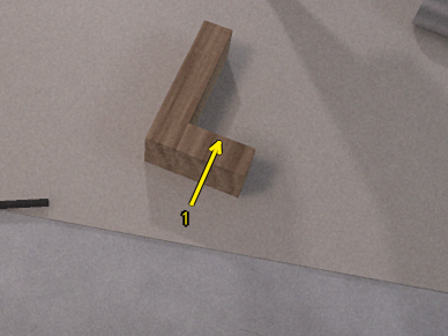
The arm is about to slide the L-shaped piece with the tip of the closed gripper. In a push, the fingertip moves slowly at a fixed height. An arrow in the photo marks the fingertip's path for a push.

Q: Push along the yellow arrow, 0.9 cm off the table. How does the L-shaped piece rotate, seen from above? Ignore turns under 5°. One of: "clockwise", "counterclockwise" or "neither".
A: counterclockwise

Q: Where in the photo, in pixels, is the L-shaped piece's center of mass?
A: [196, 114]

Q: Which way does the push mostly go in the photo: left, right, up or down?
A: up
